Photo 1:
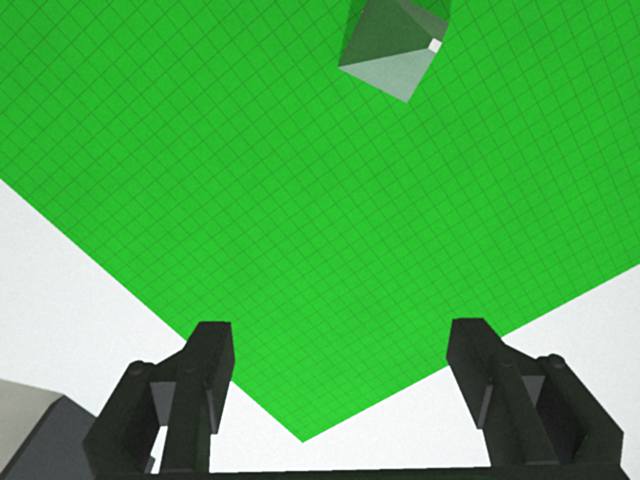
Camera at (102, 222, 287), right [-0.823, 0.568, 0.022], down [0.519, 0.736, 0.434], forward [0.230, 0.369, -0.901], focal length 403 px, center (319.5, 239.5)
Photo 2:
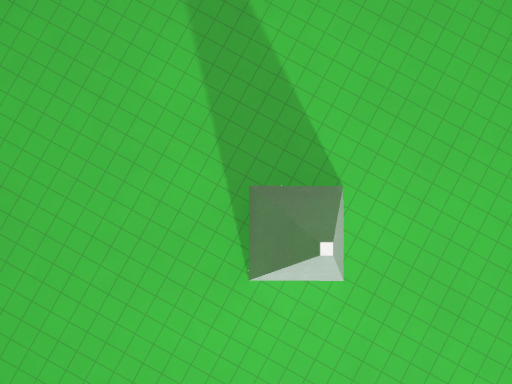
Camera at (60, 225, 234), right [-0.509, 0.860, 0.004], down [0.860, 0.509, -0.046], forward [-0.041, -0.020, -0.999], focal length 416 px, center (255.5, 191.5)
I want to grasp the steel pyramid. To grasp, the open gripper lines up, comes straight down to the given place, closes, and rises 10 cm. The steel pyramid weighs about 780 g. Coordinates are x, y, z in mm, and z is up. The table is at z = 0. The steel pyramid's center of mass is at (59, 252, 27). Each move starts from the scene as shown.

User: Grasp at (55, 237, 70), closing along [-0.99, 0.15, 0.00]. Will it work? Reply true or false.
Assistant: false

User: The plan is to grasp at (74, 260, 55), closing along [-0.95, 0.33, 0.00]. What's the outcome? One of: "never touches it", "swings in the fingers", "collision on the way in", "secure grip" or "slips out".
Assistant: slips out
